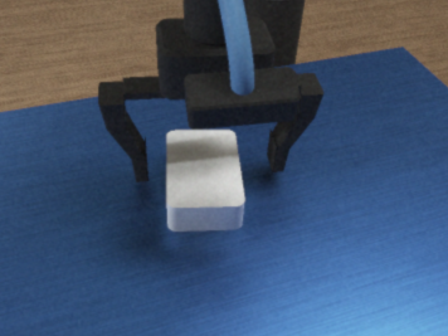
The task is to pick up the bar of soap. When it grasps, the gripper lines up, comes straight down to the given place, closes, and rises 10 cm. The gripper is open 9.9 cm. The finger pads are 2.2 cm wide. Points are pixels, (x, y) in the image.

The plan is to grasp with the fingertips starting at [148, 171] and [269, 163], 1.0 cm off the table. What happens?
It's held firmly, and lifts cleanly.
